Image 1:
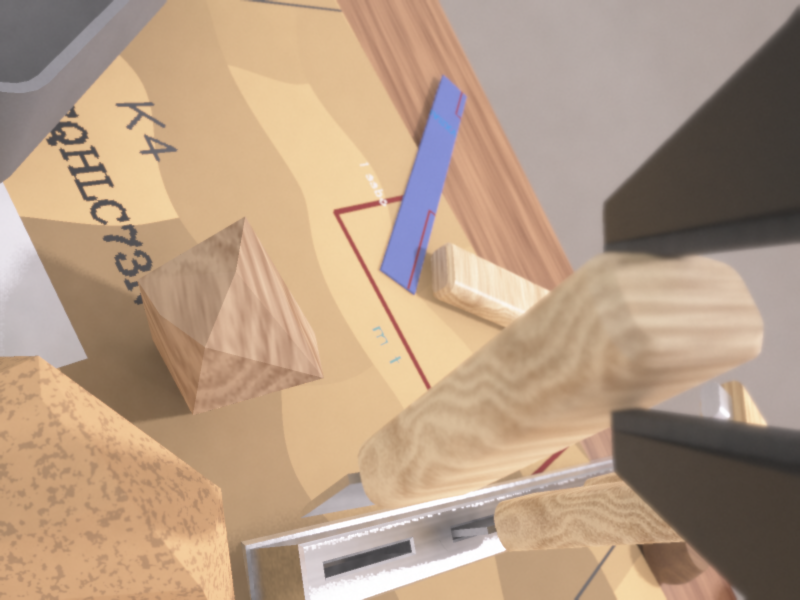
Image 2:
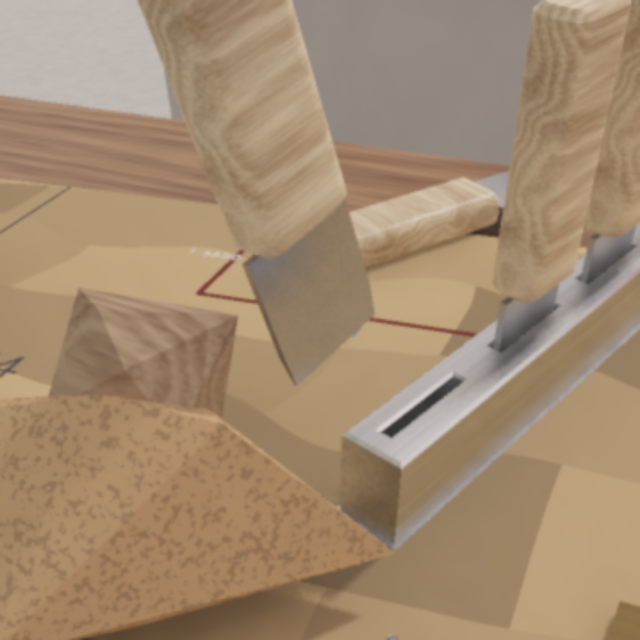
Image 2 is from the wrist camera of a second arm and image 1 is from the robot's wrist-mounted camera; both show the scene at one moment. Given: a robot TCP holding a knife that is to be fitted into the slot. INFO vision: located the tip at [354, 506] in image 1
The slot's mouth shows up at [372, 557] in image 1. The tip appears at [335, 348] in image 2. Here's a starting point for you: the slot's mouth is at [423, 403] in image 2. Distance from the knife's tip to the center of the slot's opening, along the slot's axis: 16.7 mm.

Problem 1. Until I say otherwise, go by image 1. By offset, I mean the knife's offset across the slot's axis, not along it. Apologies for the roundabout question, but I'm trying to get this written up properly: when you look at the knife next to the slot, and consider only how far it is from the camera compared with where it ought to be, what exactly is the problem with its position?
It's too close to the camera
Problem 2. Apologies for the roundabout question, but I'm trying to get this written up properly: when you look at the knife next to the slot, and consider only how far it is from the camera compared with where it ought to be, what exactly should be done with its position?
Move it farther from the camera
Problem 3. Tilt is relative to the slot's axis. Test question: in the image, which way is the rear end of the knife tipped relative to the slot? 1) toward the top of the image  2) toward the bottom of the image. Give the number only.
1
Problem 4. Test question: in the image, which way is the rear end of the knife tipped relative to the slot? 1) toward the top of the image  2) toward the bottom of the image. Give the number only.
1
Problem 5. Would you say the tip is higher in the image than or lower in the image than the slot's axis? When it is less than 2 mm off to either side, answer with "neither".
higher
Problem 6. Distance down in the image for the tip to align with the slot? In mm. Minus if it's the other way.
11.9
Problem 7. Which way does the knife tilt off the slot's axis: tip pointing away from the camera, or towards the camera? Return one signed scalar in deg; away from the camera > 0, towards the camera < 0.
15
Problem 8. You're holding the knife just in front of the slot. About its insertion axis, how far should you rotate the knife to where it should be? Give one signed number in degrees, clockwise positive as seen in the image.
-3°
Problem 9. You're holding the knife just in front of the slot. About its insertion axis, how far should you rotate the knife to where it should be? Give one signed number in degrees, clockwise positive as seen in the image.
-3°
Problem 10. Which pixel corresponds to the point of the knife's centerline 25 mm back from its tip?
[401, 477]
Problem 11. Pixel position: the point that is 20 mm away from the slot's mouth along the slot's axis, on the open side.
[425, 554]
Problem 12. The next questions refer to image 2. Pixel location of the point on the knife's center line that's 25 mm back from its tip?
[302, 252]
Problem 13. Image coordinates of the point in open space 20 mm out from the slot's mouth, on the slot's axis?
[431, 330]
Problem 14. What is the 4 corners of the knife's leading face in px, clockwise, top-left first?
[294, 384], [371, 313], [375, 314], [297, 386]
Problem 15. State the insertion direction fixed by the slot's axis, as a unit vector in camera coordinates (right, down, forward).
[-0.04, 0.75, 0.65]
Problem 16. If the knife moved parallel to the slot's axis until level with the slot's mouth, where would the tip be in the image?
[333, 409]
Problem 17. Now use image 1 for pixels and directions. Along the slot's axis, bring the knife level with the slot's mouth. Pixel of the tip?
[312, 512]
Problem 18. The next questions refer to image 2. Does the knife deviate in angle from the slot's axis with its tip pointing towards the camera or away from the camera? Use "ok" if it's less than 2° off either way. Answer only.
away
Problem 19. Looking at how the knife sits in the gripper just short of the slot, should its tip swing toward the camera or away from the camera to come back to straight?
Its tip should swing 5° toward the camera.
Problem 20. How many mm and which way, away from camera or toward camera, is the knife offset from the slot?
4.5 mm toward the camera.
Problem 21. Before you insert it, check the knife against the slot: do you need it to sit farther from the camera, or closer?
Farther
